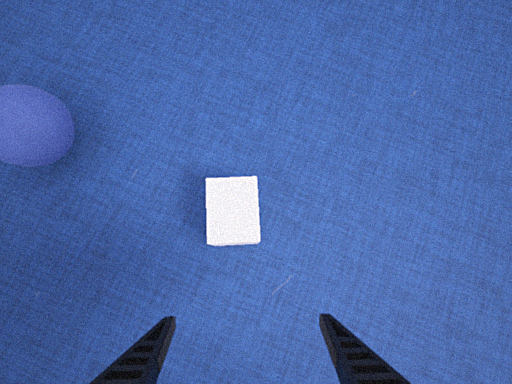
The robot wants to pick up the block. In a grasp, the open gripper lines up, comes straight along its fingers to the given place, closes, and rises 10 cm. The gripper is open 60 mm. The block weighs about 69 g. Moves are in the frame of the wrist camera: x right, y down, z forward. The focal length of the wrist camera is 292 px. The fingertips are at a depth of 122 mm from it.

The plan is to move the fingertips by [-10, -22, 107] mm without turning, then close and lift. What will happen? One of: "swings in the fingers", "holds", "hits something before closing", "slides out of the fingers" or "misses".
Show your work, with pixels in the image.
Open fingertips: [200, 233] and [277, 232]
Their height above the table: 13 mm
Way in: clear.
The fingers overlap it by 27 mm from their tips.
Width at the pads: 34 mm
Once gripped, the pads press on it head-on.
Weight: about 69 g
Center of mass: [234, 214]
The pads can hold that.
Answer: holds
